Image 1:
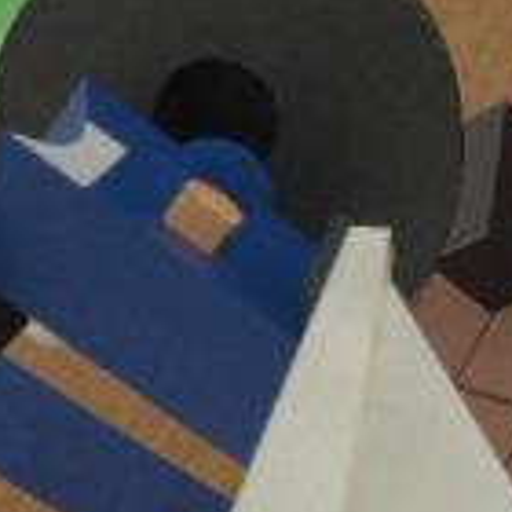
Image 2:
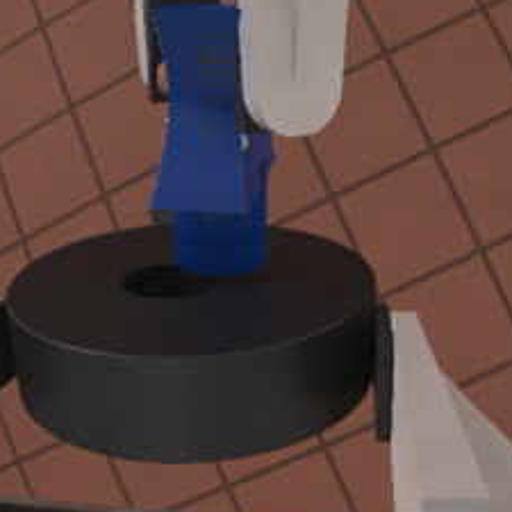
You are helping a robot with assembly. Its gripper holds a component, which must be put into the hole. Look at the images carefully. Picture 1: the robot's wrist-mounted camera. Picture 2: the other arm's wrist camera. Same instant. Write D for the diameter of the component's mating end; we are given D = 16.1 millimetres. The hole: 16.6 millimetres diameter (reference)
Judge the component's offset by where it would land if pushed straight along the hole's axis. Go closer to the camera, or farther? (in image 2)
Closer.

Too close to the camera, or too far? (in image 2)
Too far.

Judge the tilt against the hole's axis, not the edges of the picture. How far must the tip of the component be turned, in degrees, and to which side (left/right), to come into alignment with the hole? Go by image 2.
2 degrees, right

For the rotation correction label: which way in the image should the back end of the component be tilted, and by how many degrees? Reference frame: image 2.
Left, 2°

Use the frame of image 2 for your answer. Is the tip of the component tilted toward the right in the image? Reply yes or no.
no

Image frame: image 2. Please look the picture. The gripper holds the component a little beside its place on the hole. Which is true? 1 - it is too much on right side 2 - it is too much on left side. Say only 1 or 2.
1
